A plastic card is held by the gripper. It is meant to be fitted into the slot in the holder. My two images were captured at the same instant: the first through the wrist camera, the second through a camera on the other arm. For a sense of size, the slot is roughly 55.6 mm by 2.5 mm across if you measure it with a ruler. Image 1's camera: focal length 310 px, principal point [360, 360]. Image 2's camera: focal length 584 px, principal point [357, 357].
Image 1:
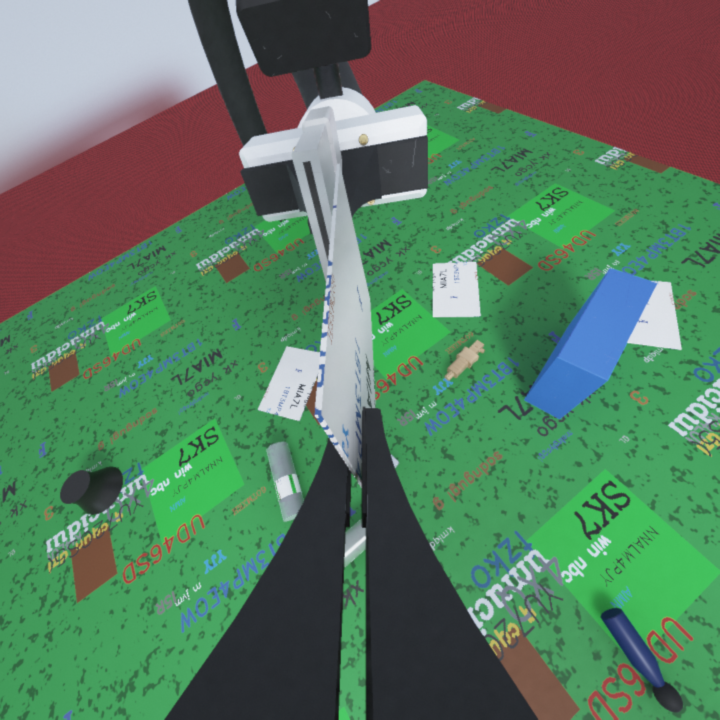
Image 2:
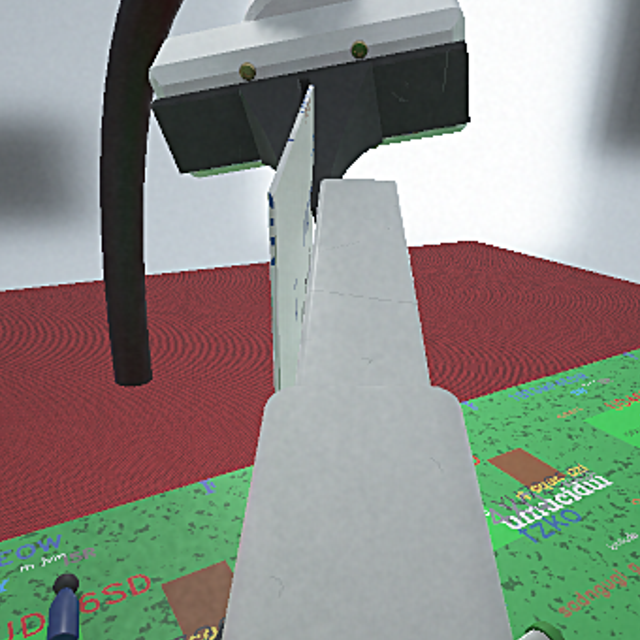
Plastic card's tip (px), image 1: [356, 243]
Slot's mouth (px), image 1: [326, 244]
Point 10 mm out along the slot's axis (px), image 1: [324, 257]
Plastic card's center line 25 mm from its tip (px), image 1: [356, 286]
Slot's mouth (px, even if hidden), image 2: [357, 396]
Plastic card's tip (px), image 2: [277, 379]
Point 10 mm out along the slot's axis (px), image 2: [357, 354]
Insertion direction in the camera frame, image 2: [0.00, 0.59, -0.80]
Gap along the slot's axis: 4 mm
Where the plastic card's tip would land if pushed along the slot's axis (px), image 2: [274, 395]
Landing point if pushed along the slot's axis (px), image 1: [356, 239]
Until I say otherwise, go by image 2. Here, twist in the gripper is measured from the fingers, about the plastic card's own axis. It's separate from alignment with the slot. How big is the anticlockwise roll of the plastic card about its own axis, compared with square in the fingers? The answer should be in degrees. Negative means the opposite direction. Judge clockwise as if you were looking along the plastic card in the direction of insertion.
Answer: 13
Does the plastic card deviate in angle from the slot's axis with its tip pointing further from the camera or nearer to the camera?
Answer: Nearer
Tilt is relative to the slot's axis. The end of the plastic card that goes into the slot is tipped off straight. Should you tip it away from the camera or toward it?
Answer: away
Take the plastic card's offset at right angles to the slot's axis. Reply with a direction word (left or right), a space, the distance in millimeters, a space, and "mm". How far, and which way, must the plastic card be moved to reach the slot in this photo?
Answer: right 12 mm
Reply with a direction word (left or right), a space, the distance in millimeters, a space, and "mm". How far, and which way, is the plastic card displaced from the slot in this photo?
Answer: left 12 mm
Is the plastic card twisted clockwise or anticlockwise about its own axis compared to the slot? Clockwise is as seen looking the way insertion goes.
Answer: Anticlockwise
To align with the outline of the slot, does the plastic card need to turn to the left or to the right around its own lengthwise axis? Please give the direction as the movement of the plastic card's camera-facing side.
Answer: Left
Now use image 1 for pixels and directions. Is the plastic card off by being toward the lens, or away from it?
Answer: Toward the lens, 3 mm.
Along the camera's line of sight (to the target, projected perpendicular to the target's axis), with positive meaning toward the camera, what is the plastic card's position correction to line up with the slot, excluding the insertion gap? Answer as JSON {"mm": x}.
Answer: {"mm": -3}
